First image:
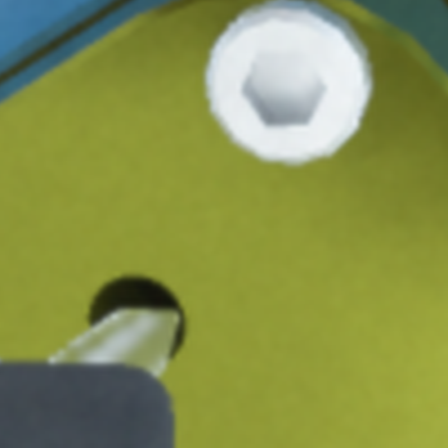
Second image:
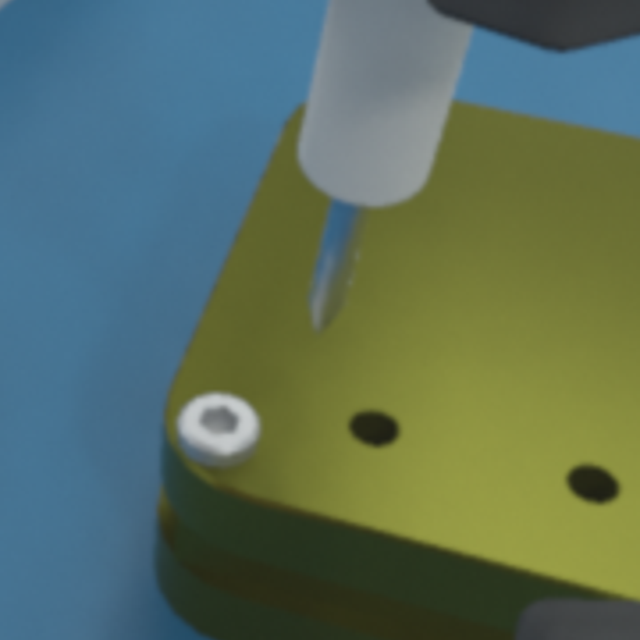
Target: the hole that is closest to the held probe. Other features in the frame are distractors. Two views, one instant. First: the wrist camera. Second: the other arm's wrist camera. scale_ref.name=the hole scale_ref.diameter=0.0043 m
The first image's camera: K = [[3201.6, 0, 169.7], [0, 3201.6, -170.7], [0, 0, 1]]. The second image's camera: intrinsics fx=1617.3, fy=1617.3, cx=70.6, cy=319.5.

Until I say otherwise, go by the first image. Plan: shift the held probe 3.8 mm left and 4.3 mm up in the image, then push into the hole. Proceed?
No. That move goes the wrong way. Swing the held probe's tail end 8° right and 4° down in the image, pivoting on its leading end. Move the held probe 3.8 mm left and 4.3 mm down in the image. Then push it straight in.
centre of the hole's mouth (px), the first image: (137, 322)
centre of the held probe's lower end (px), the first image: (173, 316)
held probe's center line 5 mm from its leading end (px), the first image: (125, 352)
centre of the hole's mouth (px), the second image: (374, 428)
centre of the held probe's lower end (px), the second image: (318, 333)
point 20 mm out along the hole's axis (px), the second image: (412, 242)
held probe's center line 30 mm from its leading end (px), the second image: (391, 48)
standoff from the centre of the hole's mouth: 10.0 mm
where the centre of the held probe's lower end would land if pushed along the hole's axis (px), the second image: (303, 422)
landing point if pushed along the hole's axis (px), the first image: (226, 231)
